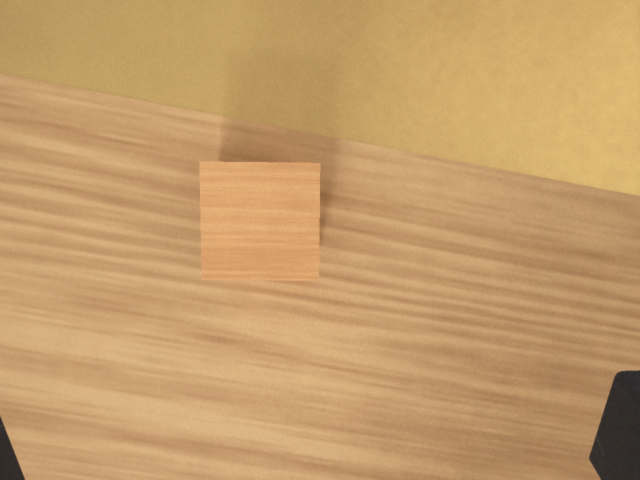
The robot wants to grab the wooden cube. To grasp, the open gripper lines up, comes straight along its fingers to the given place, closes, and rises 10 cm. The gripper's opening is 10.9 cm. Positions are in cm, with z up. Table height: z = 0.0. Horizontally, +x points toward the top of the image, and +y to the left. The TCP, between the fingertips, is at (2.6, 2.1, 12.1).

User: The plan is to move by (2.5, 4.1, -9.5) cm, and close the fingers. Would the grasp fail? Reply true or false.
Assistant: false

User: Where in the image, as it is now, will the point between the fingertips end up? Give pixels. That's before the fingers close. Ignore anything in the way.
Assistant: (189, 232)
